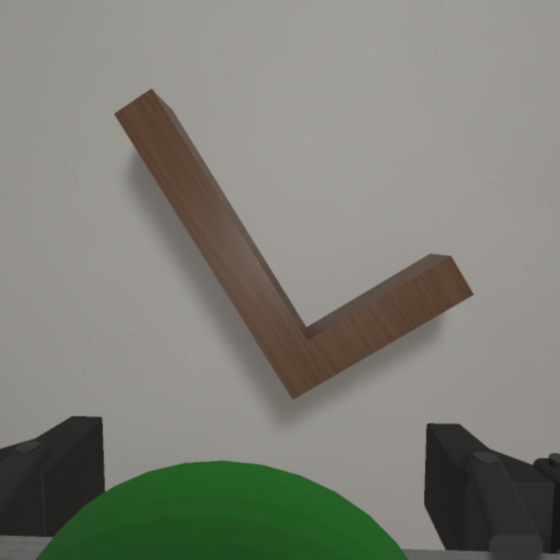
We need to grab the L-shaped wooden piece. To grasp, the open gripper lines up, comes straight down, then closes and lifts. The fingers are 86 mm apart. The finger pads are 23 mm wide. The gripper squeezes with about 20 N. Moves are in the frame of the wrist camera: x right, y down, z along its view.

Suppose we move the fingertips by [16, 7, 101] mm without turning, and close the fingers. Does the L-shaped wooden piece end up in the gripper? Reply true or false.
false
